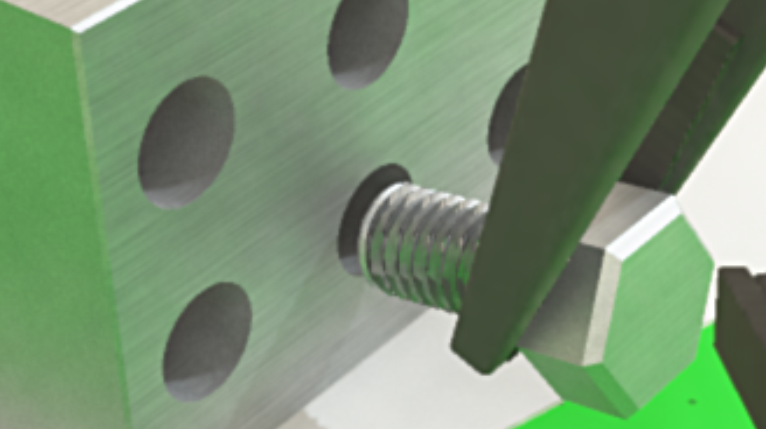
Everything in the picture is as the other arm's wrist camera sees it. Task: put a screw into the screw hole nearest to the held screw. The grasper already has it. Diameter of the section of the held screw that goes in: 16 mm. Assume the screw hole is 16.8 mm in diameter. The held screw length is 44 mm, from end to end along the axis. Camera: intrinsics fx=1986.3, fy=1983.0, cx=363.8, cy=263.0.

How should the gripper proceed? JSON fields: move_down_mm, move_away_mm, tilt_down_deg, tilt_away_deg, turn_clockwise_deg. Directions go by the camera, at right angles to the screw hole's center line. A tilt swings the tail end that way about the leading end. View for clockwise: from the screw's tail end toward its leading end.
{"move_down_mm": -1.2, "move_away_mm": 1.3, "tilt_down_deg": 6, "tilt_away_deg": 7, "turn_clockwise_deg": 0}
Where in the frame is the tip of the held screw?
(393, 236)
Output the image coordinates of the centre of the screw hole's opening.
(376, 220)
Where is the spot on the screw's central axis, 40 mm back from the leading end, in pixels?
(634, 304)
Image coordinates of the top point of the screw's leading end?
(410, 187)
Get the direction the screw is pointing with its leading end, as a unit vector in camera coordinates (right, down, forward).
[-0.74, -0.22, 0.63]
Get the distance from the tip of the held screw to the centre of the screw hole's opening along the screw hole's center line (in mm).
4.4 mm
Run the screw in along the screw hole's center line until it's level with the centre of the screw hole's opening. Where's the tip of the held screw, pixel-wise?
(368, 225)
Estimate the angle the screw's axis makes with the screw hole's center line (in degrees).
10°
